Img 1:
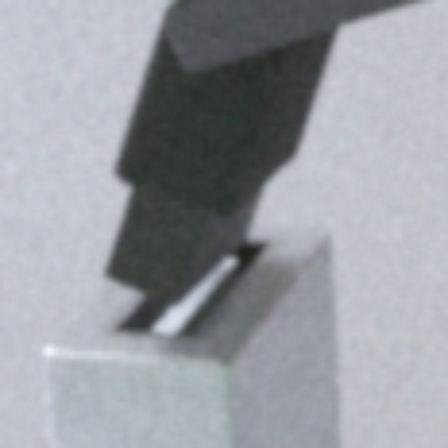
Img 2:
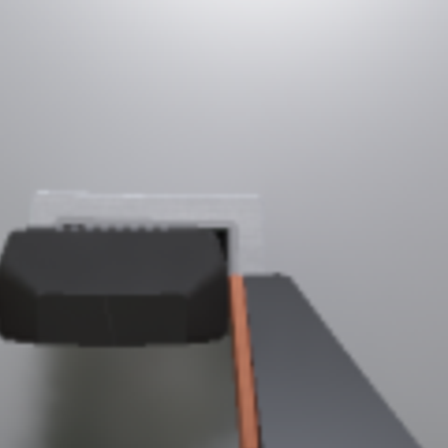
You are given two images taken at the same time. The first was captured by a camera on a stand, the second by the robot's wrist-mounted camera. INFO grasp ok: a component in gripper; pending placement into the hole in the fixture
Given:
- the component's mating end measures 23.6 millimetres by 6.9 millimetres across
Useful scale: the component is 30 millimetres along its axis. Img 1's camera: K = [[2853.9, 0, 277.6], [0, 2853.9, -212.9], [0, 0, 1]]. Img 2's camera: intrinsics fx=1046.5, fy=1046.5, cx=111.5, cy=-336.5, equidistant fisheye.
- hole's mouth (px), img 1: (195, 285)
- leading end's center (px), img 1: (177, 259)
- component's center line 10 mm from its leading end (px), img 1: (211, 154)
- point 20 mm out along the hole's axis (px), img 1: (184, 69)
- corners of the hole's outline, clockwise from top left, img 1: (197, 238), (271, 242), (193, 337), (112, 332)
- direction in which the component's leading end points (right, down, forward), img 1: [-0.31, 0.94, 0.16]
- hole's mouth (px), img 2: (144, 251)
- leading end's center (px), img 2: (111, 248)
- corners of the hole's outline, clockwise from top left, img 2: (62, 223), (230, 228), (228, 277), (59, 272)
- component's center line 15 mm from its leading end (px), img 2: (111, 281)
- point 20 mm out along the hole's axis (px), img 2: (132, 244)
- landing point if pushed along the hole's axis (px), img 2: (114, 249)
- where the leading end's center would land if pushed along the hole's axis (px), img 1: (179, 302)

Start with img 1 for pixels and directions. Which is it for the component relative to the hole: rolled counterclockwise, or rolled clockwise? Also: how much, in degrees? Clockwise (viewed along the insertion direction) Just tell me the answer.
1.7° counterclockwise

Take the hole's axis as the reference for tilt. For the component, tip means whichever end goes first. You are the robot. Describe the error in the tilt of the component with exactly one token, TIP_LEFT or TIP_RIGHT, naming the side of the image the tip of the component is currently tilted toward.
TIP_LEFT

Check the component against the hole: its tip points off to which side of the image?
Left

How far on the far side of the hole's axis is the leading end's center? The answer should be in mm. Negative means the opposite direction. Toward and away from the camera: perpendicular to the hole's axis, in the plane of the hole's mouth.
-4.0

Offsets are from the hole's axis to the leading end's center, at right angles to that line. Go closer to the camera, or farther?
Farther.

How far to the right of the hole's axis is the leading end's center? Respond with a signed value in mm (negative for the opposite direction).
-1.5

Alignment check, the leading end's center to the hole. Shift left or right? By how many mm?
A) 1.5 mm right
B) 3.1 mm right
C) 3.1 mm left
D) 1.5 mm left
A
